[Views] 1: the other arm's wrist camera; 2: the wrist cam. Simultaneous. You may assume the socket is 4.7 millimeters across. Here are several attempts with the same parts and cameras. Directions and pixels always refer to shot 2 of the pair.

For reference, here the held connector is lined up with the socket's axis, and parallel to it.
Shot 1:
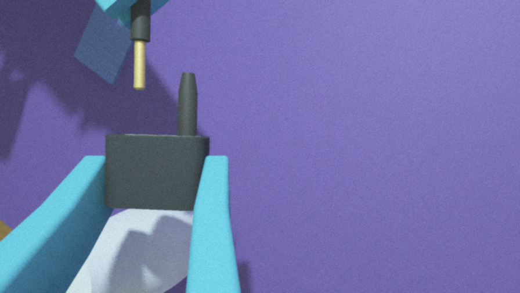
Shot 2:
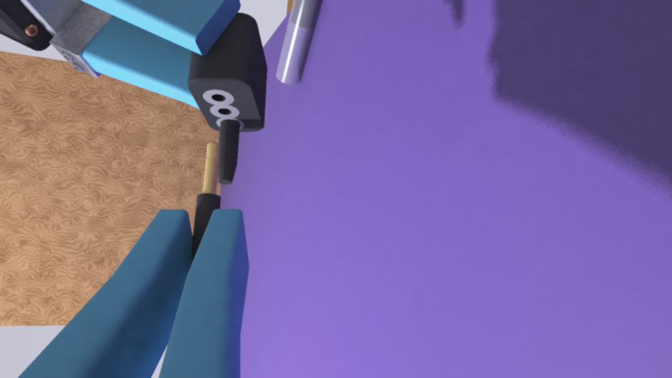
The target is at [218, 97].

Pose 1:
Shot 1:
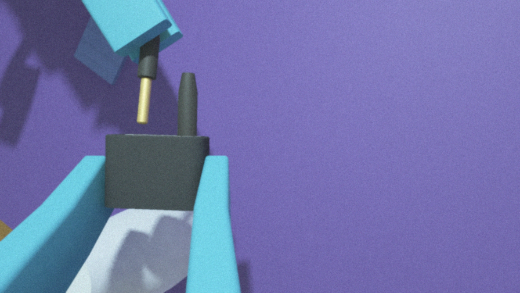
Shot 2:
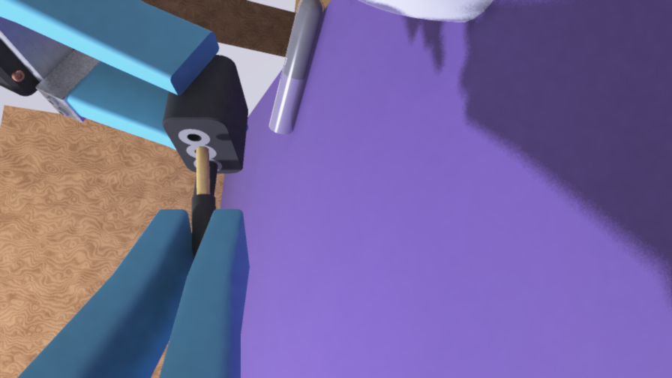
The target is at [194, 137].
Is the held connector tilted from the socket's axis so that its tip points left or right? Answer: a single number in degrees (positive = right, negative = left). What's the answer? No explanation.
-7.9
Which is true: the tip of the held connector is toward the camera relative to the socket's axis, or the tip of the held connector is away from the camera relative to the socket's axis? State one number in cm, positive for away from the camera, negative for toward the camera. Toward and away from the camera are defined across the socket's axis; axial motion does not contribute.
-0.11

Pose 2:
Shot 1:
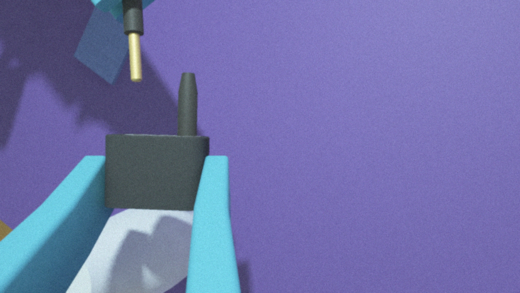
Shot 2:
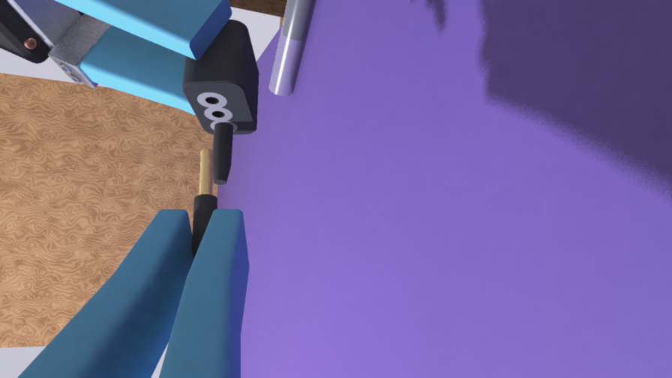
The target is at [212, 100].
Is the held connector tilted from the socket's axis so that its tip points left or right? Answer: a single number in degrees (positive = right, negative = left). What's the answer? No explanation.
-2.6
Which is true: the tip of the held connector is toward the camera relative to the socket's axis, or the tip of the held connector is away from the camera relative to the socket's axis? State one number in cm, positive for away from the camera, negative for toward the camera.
-0.11
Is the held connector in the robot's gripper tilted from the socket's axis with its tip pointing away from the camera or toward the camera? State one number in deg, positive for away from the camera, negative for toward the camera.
6.9

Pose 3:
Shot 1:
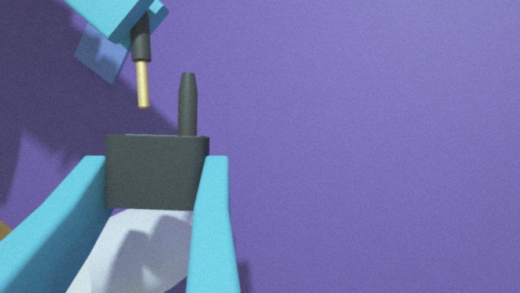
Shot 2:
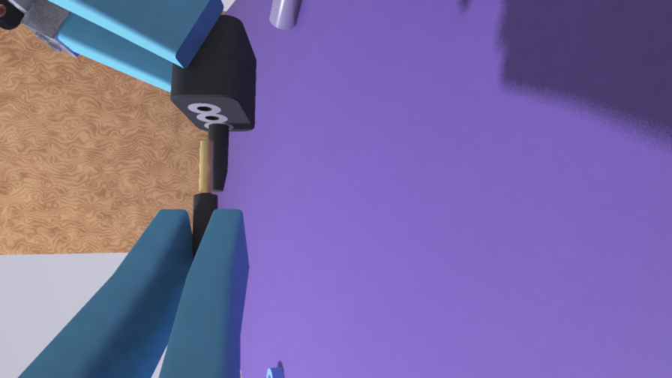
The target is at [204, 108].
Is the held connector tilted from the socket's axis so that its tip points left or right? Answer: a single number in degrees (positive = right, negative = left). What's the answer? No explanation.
-1.3
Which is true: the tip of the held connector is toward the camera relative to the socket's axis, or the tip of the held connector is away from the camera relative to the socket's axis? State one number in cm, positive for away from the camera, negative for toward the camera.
0.14
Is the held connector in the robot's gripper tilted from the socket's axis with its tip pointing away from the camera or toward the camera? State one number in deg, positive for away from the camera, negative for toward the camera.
5.8
